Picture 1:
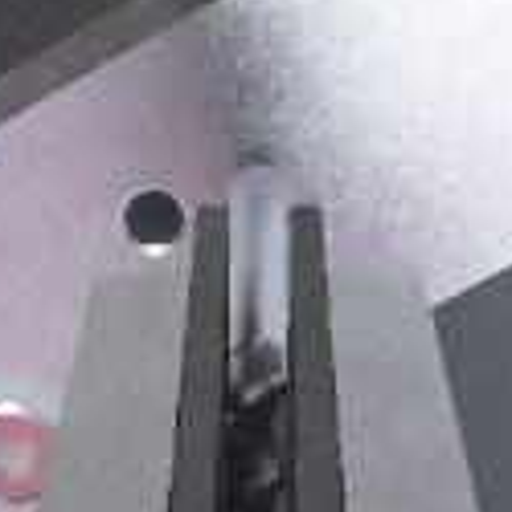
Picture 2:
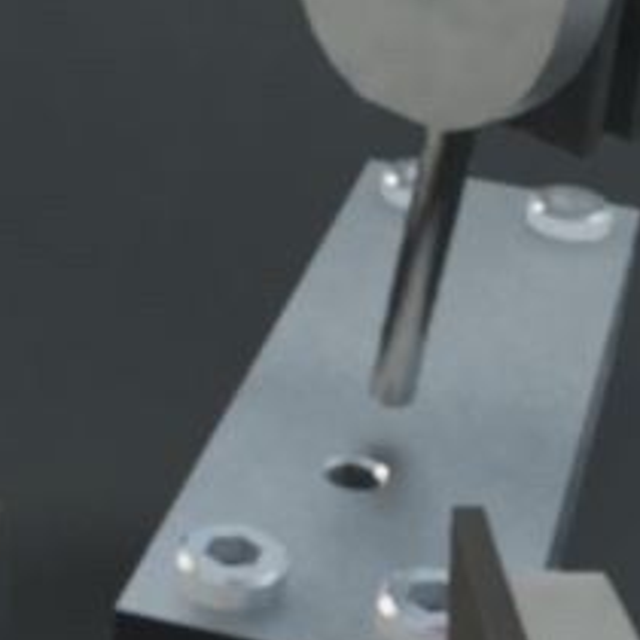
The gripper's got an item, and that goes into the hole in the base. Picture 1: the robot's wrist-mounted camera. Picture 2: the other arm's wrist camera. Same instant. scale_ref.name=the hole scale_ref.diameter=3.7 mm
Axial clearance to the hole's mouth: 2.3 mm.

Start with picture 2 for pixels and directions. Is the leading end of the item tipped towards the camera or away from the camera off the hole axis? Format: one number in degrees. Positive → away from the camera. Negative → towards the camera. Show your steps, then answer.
If it were straight, the item would be seen about 61° from end-on
It's seen about 58° from end-on
Its tail end leans 61 - 58 = 3° towards the camera, so its leading end points away from the camera
Final answer: 3
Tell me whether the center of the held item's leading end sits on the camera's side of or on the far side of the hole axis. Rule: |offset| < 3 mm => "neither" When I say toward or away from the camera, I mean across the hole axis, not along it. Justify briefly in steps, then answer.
Picture 2: leading end at [390, 397], hole at [354, 473]
Picture 1: leading end at [259, 187], hole at [153, 220]
Let g be the gap along the axis, d the offset away from picture 2's camera, and s the offset to the right in picture 2
s ≈ 1.7 mm
In picture 2 it looks 5.4 mm out along the axis: 0.86 g + 0.51 d = 5.4
In picture 1 it looks -2.8 mm out along the axis: 0.35 g - 0.69 d + 0.63 s = -2.8
Solving: g = 2.3 mm, d = 6.8 mm
Final answer: far side
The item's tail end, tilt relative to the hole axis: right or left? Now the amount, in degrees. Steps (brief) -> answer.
Leading end at [390, 397]
20 mm back along its center line: [450, 136]
If it were straight, that would be at [428, 125]
The difference has a component of 23.0 px right
At about 15.76 px/mm, that's 23.0 / 15.76 = 1.5 mm
Its tail end leans asin(1.5 / 20) = 4° that way, so its leading end points left
Final answer: right, 4°
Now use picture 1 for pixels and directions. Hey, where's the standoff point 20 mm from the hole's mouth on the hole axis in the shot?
[134, 353]
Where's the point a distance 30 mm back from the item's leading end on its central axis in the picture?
[257, 456]
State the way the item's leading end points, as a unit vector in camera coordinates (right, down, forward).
[0.01, -0.34, 0.94]
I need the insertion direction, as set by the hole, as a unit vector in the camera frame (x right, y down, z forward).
[0.01, -0.25, 0.97]
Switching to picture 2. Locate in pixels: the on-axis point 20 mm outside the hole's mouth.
[391, 196]
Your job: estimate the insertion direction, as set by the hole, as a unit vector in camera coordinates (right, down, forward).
[-0.09, 0.89, 0.45]
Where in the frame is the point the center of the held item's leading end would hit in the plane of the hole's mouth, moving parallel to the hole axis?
[386, 426]
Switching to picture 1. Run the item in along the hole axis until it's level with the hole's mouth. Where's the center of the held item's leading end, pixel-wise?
[259, 174]
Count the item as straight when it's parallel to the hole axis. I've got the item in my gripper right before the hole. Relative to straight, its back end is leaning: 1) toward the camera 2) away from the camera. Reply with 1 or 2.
2
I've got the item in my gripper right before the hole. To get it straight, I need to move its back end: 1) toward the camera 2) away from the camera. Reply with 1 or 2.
1
